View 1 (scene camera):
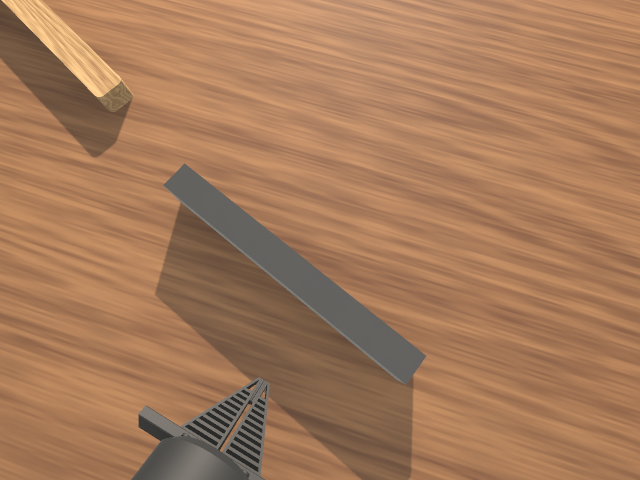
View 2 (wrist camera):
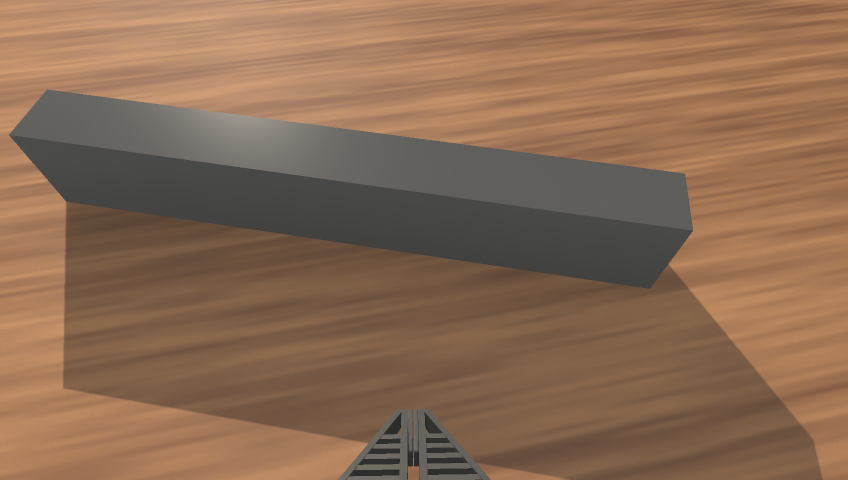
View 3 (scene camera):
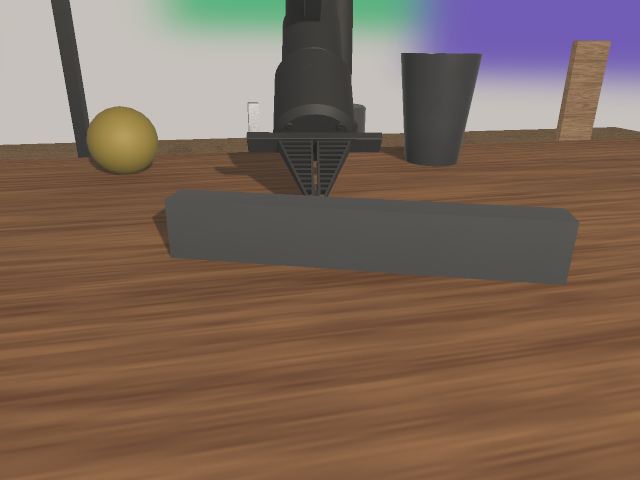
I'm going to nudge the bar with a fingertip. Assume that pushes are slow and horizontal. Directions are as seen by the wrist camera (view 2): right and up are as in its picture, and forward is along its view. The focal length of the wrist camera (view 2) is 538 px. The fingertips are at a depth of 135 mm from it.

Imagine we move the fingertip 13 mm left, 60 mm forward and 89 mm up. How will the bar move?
It slides, and turns counterclockwise by about 30° (seen from above).
